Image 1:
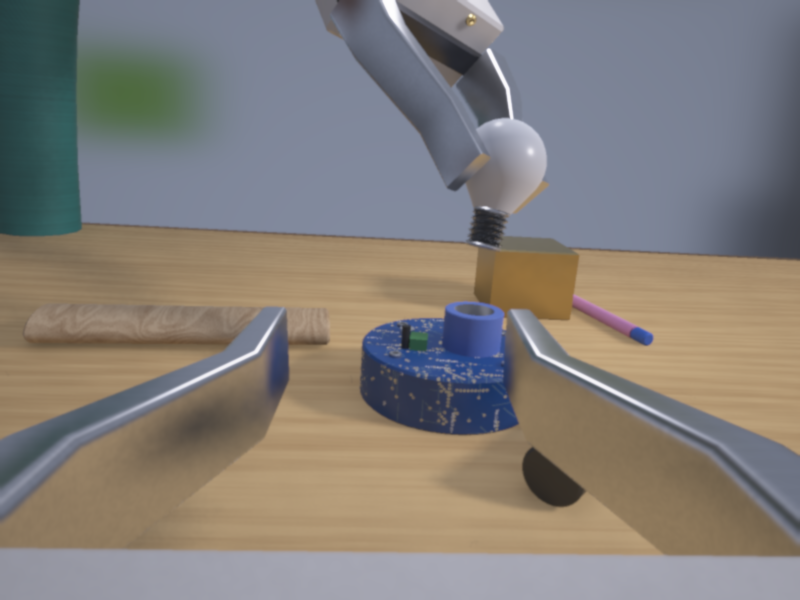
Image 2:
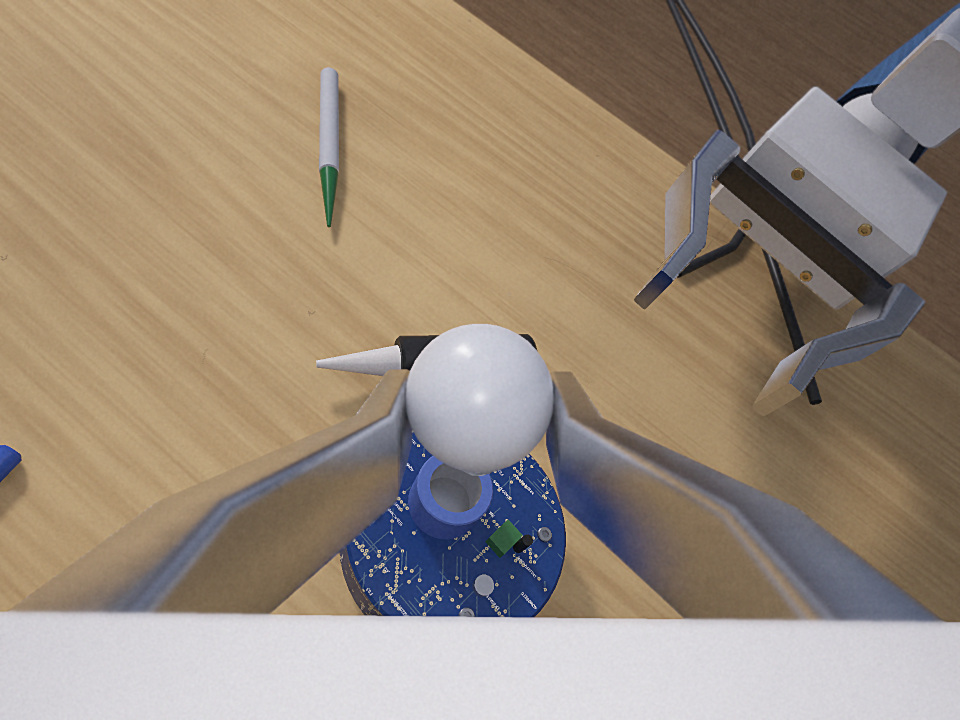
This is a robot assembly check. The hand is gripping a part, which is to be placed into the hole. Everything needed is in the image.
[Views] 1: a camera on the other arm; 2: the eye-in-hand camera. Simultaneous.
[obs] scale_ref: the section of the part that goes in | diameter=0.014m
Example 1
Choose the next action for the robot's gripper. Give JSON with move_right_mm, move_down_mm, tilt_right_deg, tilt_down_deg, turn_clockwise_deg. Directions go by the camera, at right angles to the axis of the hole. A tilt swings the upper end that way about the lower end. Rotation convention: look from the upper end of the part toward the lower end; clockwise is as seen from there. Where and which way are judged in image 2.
{"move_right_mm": -0.1, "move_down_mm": 1.0, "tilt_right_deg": 15, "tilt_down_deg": -3, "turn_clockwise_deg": 0}
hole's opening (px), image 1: [474, 309]
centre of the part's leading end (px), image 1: [482, 247]
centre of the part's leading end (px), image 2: [479, 450]
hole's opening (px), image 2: [456, 486]
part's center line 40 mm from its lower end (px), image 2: [479, 380]
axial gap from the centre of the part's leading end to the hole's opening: 24.2 mm
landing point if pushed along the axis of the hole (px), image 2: [456, 482]
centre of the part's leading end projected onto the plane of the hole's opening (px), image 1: [476, 310]
